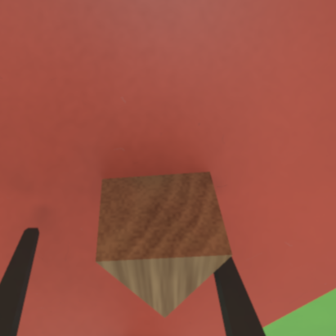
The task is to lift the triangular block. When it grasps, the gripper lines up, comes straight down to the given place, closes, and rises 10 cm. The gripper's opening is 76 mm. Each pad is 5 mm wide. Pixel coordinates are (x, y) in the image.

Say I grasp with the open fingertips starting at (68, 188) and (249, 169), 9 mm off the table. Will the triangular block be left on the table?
Yes.
